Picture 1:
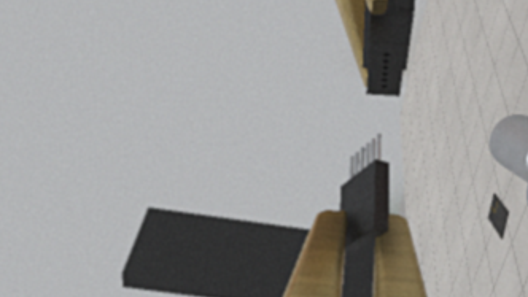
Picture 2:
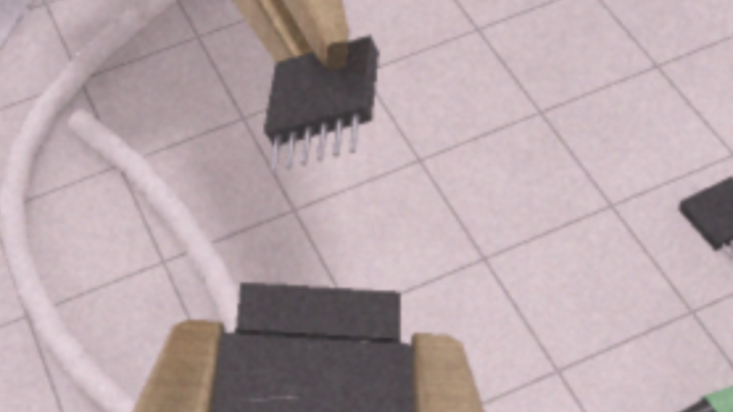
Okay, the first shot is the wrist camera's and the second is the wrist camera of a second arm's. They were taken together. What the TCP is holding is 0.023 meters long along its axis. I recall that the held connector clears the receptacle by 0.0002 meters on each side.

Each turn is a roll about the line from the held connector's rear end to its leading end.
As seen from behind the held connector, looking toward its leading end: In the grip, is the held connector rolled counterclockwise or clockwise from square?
clockwise
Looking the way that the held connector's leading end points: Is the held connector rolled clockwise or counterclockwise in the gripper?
clockwise
